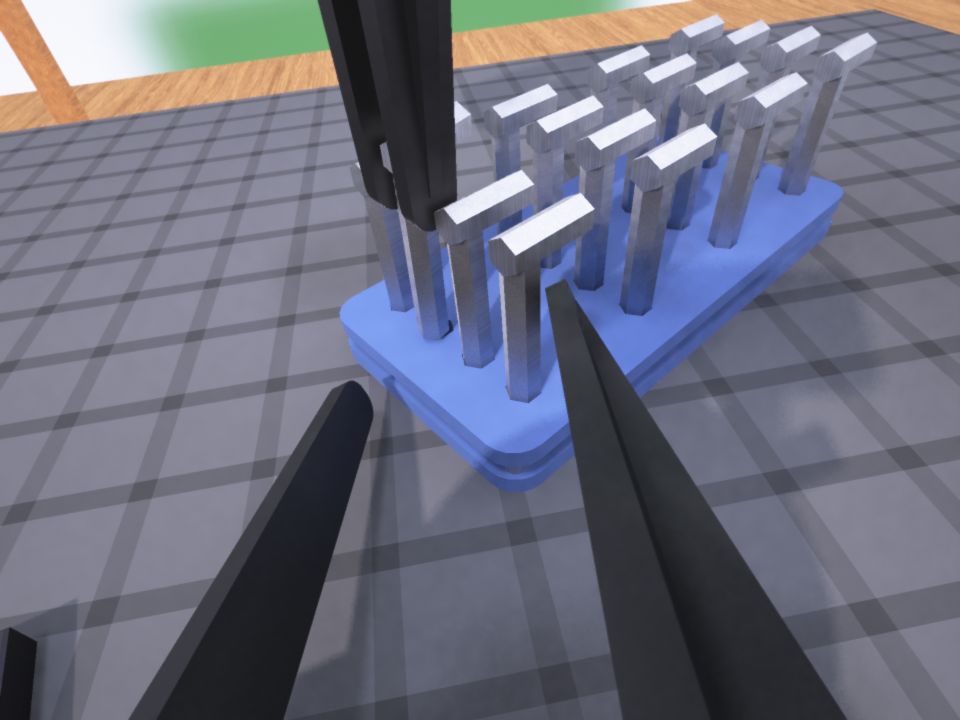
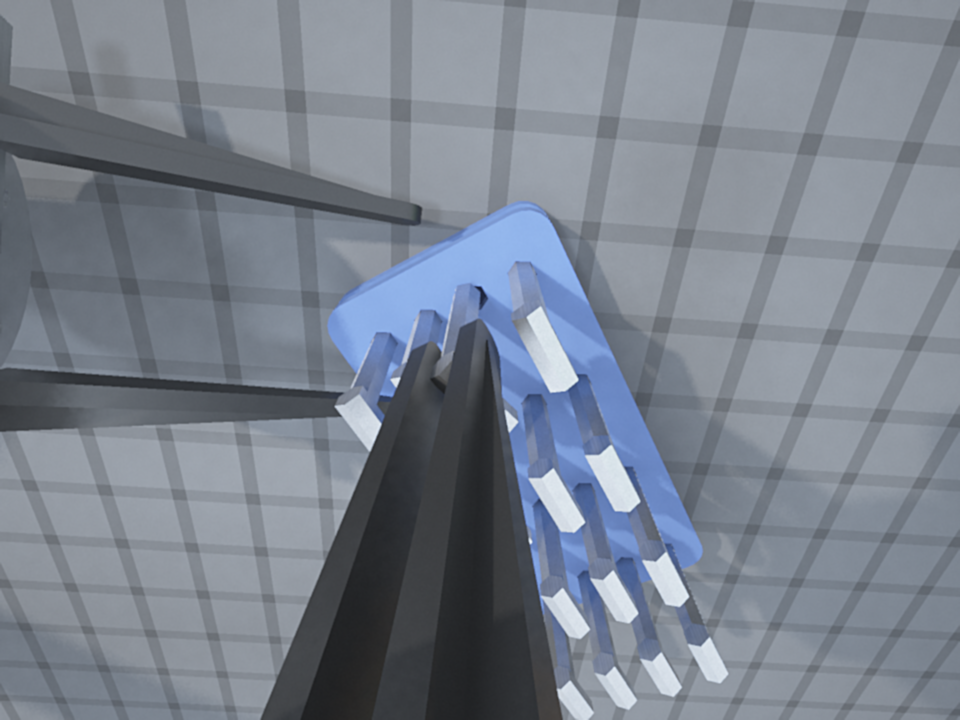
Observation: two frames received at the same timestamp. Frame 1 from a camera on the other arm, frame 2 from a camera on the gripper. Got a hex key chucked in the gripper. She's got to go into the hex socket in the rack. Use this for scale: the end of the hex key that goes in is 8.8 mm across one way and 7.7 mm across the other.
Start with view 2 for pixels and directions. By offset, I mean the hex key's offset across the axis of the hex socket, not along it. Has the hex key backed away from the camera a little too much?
No
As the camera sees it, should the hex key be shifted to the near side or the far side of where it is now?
the far side
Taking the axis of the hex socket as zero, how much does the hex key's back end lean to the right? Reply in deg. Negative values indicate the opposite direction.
-1
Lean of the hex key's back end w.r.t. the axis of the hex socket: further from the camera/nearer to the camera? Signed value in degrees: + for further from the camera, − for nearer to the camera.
2
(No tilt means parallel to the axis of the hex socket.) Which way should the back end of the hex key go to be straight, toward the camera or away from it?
Toward the camera, by 2°.
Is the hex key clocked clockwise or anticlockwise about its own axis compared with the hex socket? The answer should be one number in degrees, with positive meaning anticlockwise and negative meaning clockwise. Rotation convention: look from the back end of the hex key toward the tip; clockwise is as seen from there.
15
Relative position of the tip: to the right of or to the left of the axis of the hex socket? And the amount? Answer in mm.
Left, 2.4 mm
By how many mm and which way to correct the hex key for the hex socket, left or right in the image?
2.4 mm right
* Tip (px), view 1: [433, 331]
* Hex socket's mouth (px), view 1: [438, 328]
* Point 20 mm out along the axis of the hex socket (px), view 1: [428, 269]
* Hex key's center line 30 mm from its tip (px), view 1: [421, 238]
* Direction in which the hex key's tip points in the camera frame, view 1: [0.04, 0.70, 0.71]
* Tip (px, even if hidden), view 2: [466, 294]
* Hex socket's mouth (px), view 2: [474, 298]
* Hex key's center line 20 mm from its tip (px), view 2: [462, 320]
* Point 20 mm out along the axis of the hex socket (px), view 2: [473, 322]
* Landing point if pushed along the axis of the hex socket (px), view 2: [466, 293]
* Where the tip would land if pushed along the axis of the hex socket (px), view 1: [434, 334]
